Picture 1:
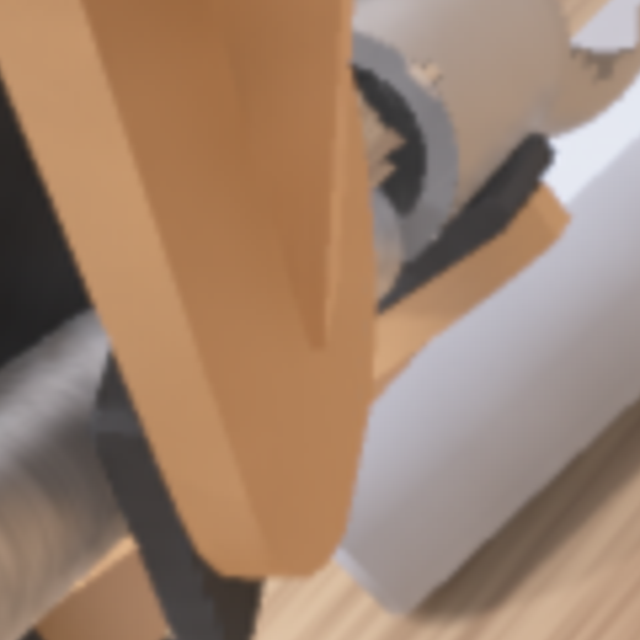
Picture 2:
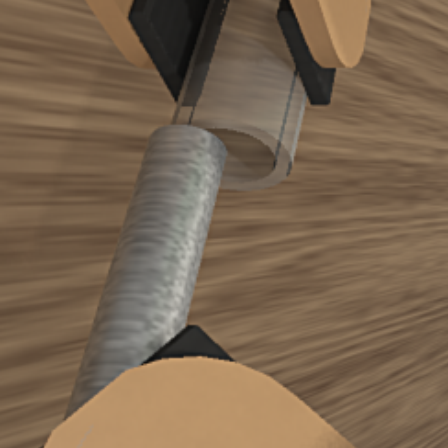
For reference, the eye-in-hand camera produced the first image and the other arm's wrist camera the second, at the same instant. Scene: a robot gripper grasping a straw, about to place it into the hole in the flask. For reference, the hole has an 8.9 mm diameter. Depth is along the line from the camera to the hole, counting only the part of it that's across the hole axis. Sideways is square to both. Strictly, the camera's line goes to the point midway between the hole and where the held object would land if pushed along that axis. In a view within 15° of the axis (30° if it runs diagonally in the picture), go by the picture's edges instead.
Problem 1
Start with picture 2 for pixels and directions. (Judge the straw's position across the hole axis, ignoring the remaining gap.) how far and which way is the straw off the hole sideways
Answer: 4 mm left
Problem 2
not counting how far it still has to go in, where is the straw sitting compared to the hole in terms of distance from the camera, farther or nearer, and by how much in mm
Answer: nearer, 1 mm
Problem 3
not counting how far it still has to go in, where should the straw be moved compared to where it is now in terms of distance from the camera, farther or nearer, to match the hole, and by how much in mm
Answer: farther, 1 mm
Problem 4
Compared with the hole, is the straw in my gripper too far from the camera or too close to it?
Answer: It's too close to the camera.
